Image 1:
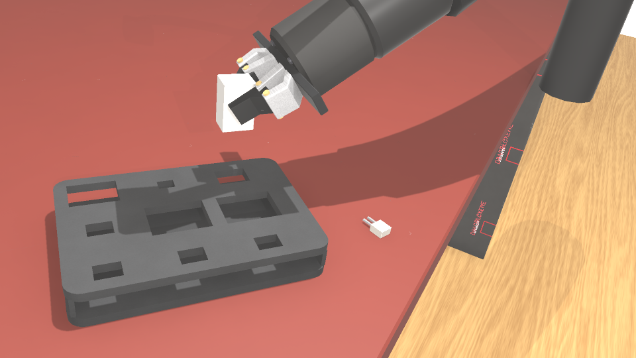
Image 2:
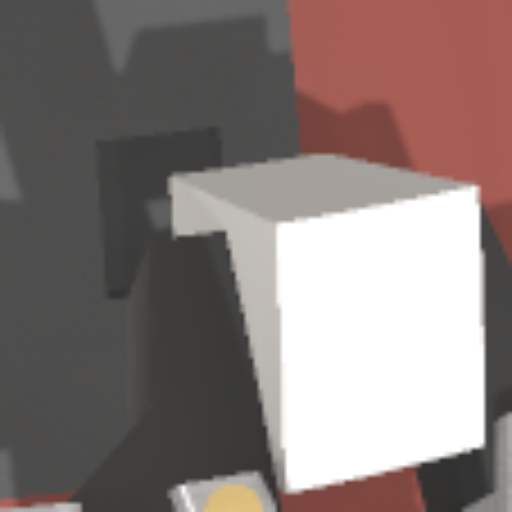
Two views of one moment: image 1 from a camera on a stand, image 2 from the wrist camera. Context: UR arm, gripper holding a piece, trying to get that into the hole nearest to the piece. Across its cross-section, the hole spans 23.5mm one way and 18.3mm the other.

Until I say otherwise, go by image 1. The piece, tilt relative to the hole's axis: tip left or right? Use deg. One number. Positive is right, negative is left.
0
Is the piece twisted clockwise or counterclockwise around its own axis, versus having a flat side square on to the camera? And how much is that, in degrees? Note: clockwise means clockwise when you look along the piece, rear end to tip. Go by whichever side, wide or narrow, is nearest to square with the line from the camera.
18° counterclockwise
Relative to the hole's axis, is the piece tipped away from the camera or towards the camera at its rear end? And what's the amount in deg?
0°
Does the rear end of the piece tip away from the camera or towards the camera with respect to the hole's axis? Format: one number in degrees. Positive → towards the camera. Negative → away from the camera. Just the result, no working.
0
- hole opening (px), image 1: [231, 176]
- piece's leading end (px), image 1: [234, 125]
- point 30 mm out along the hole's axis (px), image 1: [233, 142]
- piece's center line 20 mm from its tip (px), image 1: [235, 100]
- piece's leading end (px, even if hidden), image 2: [254, 266]
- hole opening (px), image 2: [164, 213]
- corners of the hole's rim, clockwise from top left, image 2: [95, 141], [219, 126], [230, 282], [106, 300]
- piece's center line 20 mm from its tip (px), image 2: [317, 303]
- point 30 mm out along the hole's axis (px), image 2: [220, 247]
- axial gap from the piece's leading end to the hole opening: 43.8 mm
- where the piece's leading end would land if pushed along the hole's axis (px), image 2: [163, 213]
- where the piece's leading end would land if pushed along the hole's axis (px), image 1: [231, 176]
